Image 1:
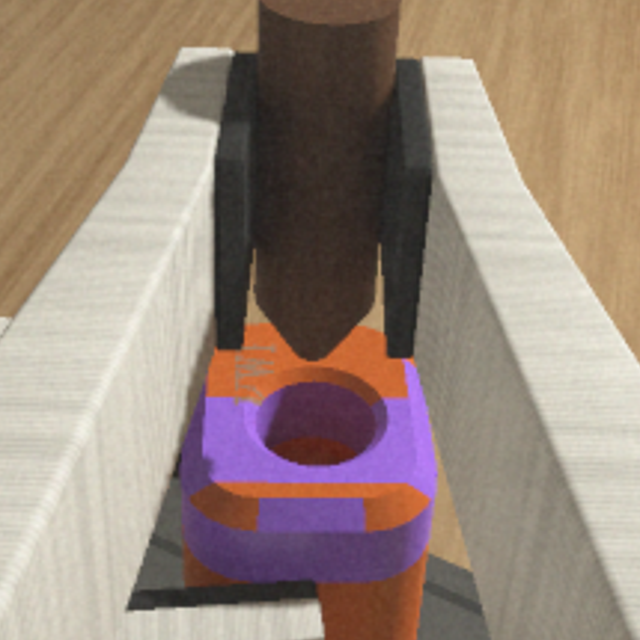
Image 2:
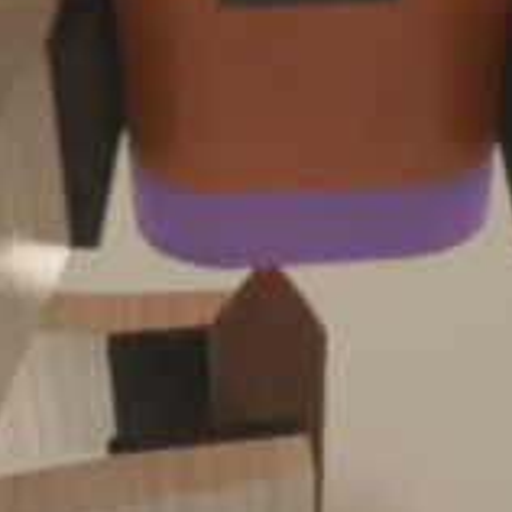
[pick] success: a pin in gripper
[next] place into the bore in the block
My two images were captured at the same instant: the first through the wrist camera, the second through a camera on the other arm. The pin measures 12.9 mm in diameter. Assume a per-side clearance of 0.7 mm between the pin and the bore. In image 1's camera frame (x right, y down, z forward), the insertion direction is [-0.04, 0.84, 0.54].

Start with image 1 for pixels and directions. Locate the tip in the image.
(311, 348)
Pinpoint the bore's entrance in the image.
(316, 414)
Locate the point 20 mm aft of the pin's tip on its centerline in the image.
(319, 196)
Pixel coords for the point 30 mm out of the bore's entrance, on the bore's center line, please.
(327, 199)
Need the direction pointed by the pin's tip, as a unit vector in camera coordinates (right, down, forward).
[-0.04, 0.84, 0.54]
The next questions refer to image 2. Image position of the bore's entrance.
(288, 181)
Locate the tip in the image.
(267, 278)
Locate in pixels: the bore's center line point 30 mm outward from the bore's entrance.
(289, 391)
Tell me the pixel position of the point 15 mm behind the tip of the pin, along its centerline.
(268, 379)
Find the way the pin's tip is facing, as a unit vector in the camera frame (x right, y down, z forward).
[0.01, -0.85, -0.53]
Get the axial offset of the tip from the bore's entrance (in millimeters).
12
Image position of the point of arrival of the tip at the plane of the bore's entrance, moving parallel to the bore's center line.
(266, 189)
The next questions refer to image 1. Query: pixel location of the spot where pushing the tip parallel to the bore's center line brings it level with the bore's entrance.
(308, 427)
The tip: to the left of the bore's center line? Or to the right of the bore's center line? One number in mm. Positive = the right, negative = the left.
-1
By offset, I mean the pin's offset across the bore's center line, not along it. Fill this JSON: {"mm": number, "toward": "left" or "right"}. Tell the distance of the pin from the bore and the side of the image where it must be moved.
{"mm": 1, "toward": "right"}
